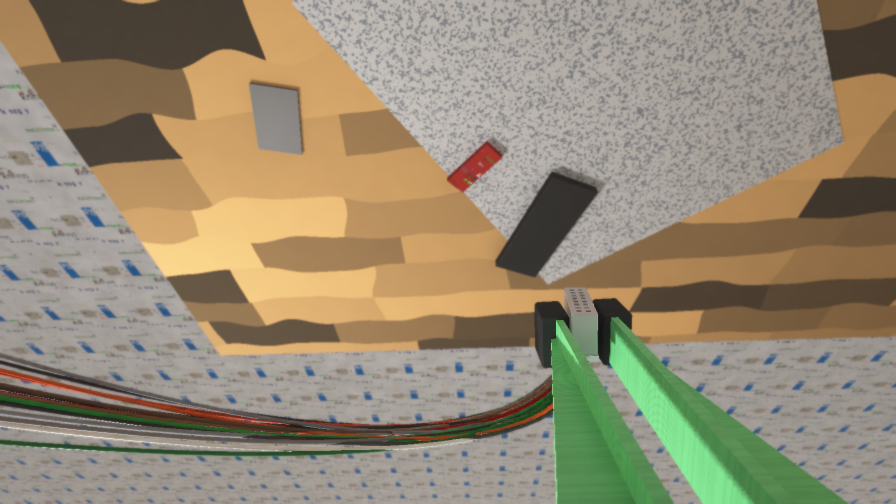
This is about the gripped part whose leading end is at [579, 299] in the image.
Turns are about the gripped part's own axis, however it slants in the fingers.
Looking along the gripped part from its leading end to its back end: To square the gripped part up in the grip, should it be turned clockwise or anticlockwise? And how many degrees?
8° anticlockwise

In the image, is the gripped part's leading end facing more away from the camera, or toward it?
Toward
